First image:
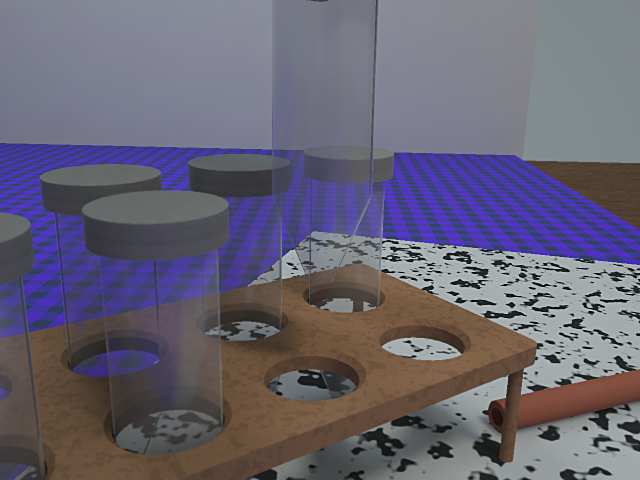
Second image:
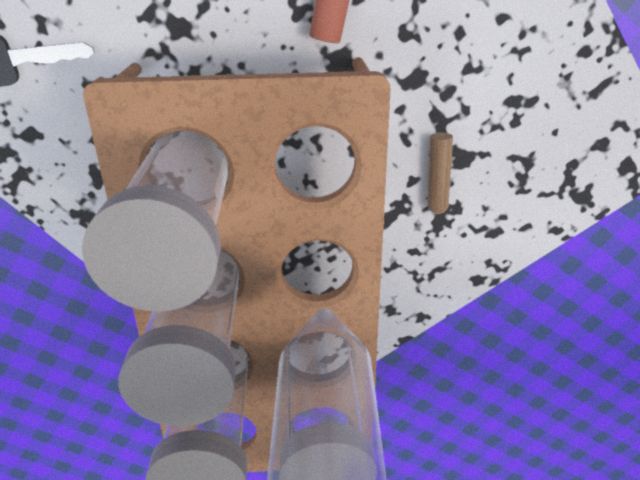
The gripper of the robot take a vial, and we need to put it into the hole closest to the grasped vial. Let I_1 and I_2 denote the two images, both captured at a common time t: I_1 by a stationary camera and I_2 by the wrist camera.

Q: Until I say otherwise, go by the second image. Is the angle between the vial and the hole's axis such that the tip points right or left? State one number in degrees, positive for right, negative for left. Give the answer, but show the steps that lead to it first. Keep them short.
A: Tip at (324, 316)
50 mm back along its center line: (326, 425)
If it were straight, that would be at (336, 429)
The difference has a component of 9.6 px left
At about 3.65 px/mm, that's 9.6 / 3.65 = 2.6 mm
Its rear end leans asin(2.6 / 50) = 3° that way, so its tip points right
Answer: 3
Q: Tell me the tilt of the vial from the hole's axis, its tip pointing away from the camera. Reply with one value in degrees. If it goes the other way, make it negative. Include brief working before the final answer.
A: If it were straight, the vial would be seen about 38° from end-on
It's seen about 36° from end-on
Its rear end leans 38 - 36 = 2° closer to the camera, so its tip points farther from the camera
Answer: 2
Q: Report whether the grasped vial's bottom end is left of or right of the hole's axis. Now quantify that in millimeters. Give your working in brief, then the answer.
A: Tip at (324, 316), hole at (317, 274)
Gap along the axis ≈ 30.1 mm
Pushed straight in, it lands at (319, 270)
Its miss has a component of 2.7 px right
Scale that way ≈ 2.46 px/mm
Offset = 2.7 / 2.46 = 1.1 mm
Answer: Right, 1.1 mm
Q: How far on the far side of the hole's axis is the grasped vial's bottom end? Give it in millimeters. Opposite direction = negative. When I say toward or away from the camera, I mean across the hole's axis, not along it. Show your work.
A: The second image: tip at (324, 316), hole at (317, 274)
The first image: tip at (320, 281), hole at (311, 372)
Let g be the gap along the axis, d the offset away from the second image's camera, and s the offset to the right in the second image
s ≈ 1.1 mm
In the second image it looks 15.2 mm out along the axis: 0.55 g + 0.83 d = 15.2
In the first image it looks 26.6 mm out along the axis: 0.88 g - 0.29 d - 0.38 s = 26.6
Solving: g = 30.2 mm, d = -1.7 mm
Answer: -1.7
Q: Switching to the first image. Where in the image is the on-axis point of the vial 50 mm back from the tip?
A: (323, 111)
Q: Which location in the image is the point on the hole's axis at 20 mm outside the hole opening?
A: (312, 312)
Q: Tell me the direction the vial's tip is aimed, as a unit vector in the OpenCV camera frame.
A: [-0.02, 0.98, 0.22]
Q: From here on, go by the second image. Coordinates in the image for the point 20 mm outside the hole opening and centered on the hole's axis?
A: (320, 304)
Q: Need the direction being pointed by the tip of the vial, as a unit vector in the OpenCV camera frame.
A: [0.00, -0.47, 0.89]
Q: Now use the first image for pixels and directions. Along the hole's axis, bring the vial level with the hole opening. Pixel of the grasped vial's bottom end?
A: (318, 371)
